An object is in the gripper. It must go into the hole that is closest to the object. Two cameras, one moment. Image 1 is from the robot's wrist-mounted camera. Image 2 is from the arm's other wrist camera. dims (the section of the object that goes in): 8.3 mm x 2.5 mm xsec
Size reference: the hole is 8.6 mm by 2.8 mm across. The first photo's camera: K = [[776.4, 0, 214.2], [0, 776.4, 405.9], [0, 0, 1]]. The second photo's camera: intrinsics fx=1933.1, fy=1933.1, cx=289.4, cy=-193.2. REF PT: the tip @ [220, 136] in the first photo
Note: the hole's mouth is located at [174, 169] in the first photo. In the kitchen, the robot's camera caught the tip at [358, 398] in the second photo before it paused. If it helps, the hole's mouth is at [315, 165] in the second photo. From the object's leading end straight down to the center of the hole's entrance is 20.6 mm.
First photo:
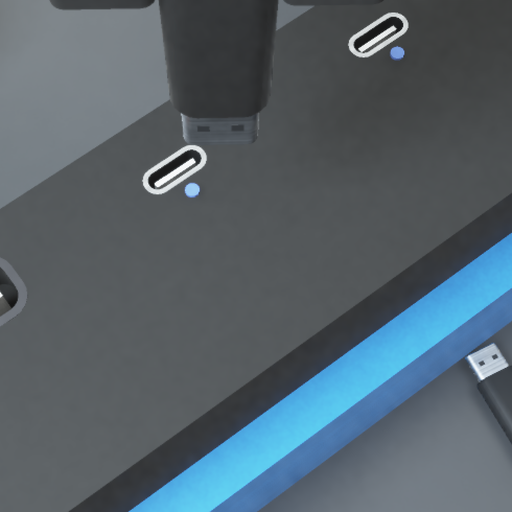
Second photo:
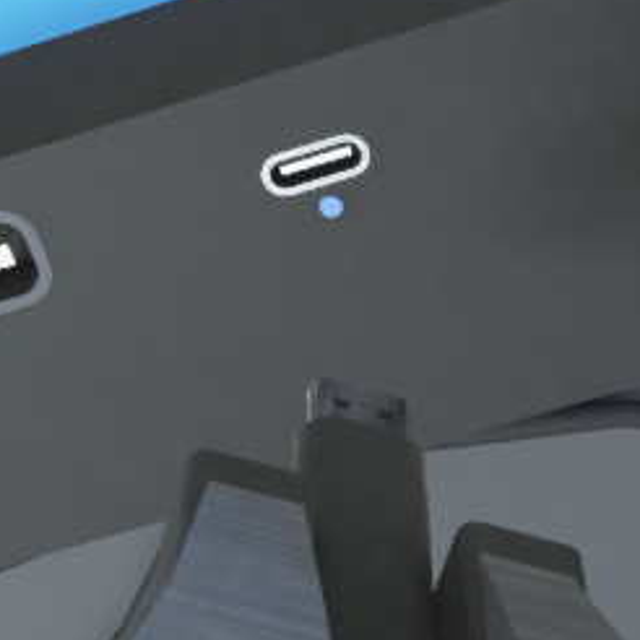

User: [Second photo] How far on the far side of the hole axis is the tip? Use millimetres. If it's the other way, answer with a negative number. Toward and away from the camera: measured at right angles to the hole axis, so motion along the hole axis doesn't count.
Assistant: 10.1

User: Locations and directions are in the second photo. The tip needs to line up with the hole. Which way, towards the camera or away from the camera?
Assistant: Towards

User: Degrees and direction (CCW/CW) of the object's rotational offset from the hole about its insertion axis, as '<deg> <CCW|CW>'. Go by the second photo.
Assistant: 36 CW

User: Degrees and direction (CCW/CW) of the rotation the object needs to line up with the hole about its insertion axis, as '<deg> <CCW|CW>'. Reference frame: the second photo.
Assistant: 36 CCW

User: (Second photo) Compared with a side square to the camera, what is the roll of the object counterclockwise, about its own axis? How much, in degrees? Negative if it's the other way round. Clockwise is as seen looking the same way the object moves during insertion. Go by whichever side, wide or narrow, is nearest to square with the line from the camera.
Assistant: -17

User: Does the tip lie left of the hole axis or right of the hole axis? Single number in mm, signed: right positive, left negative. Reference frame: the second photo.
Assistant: 3.9

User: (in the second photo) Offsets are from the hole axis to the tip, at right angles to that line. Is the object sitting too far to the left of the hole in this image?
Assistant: No
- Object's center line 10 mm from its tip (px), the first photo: [219, 76]
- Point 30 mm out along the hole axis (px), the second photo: [309, 354]
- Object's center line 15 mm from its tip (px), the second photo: [359, 518]
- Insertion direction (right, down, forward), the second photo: [0.03, -0.29, 0.96]
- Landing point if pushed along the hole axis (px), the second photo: [357, 265]
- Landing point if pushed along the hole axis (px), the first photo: [222, 224]

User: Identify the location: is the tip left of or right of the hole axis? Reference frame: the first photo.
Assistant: Right

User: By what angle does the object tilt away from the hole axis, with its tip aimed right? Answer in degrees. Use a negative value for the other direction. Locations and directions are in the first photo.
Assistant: 0
